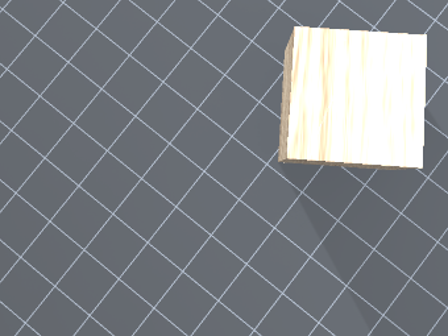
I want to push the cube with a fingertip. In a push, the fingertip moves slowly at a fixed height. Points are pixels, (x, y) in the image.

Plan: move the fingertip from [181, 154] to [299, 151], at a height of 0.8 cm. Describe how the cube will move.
It slides, and turns counterclockwise by about 40° (seen from above).
